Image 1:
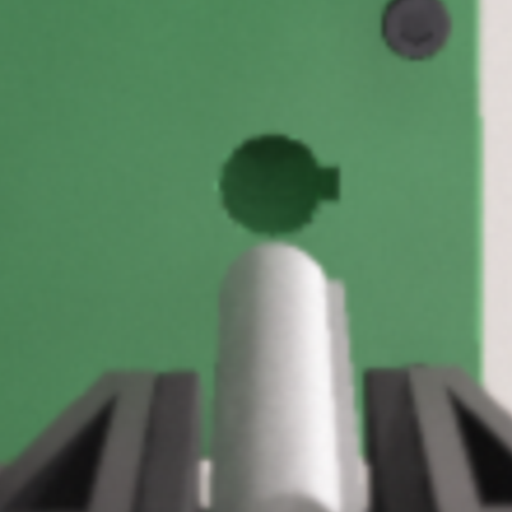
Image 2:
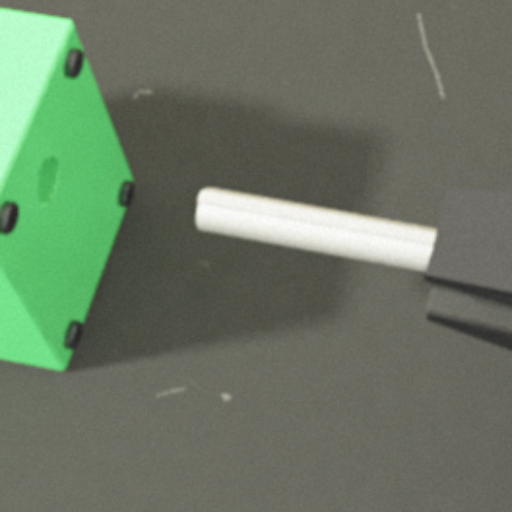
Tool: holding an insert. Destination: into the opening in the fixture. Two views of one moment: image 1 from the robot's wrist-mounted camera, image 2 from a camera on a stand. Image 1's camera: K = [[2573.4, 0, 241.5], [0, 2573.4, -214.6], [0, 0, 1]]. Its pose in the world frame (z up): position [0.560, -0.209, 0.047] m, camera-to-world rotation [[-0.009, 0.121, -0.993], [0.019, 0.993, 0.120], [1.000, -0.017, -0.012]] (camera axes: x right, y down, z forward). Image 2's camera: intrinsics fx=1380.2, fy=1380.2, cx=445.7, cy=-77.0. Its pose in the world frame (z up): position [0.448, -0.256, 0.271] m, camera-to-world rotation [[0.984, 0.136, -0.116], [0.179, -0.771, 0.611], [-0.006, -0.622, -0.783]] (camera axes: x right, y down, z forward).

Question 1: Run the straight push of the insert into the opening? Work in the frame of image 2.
Yes. It's lined up and straight, so guide it straight in.
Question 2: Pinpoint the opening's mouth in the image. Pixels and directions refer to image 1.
x=271, y=186
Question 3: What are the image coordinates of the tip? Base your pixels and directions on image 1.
x=272, y=294
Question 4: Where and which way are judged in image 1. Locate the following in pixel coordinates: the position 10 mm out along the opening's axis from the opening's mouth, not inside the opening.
x=271, y=219
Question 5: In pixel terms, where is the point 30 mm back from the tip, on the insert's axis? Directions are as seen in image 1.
x=273, y=446
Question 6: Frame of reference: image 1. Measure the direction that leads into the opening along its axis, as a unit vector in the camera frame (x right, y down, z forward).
[0.01, -0.11, 0.99]
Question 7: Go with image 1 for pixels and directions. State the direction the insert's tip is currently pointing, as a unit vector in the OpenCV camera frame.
[0.01, -0.10, 0.99]
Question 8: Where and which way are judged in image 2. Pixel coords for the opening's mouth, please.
x=48, y=180
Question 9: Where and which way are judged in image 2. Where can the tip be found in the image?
x=203, y=208
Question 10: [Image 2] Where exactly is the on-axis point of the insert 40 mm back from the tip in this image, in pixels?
x=421, y=248
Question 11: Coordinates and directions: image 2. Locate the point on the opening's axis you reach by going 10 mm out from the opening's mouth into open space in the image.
x=101, y=189
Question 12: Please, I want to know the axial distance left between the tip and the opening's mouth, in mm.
29.3 mm
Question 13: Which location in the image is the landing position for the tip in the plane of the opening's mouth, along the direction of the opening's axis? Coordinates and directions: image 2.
x=48, y=180
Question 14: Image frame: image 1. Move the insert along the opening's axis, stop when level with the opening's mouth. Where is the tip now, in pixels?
x=271, y=185
